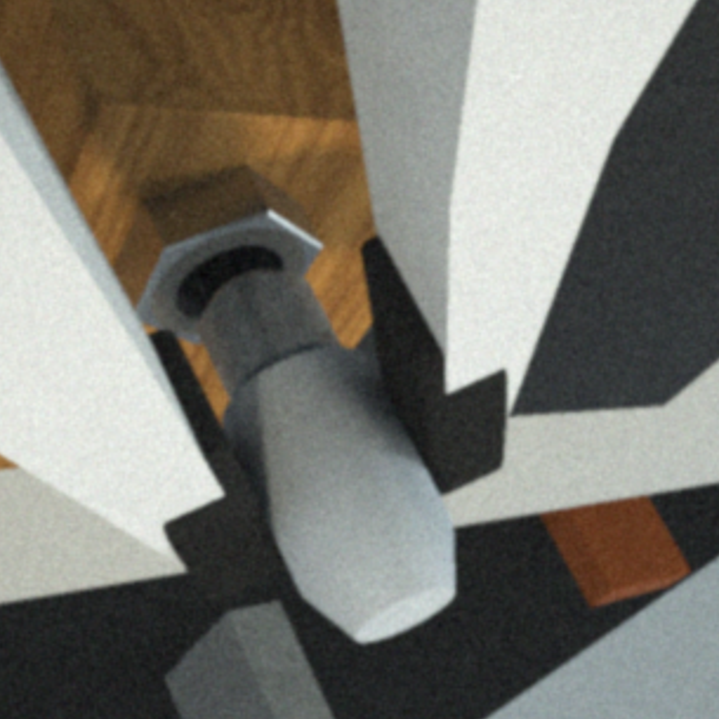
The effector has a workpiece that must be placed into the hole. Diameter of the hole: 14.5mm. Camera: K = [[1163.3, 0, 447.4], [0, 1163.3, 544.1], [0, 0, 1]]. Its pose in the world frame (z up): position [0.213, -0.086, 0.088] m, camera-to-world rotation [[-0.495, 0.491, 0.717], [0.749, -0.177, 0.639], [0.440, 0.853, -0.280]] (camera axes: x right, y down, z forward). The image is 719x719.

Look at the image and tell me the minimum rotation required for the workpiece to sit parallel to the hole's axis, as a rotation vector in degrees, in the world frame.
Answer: [0, 0, 0]

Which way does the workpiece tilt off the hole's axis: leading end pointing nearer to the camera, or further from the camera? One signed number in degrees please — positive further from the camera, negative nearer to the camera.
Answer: 0

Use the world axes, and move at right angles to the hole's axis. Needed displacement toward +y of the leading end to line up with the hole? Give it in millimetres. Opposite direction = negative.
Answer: 4.1

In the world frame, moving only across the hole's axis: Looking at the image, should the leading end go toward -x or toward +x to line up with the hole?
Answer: +x

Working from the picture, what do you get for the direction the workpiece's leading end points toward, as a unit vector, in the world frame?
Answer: [0.00, 0.00, -1.00]

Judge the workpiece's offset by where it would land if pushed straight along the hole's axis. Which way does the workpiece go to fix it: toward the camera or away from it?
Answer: Away from the camera, 8.3 mm.

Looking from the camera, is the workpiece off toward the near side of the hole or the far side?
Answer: Near side

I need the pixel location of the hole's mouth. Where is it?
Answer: (230, 283)

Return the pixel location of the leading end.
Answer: (248, 297)

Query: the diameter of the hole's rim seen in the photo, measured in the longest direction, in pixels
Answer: 116

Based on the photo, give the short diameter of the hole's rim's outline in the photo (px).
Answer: 64

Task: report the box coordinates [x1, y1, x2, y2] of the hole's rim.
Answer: [174, 245, 283, 320]

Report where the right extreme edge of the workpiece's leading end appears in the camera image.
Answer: (287, 279)

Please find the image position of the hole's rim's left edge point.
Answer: (177, 308)

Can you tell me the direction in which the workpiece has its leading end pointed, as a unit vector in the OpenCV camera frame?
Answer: [-0.44, -0.85, 0.28]

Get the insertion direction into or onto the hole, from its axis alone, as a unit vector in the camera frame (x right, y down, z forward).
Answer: [-0.44, -0.85, 0.28]

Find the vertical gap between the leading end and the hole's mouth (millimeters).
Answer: 7.9

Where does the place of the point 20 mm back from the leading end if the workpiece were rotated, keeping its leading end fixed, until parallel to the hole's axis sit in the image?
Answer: (319, 440)

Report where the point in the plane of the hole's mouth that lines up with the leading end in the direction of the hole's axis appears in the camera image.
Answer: (222, 244)
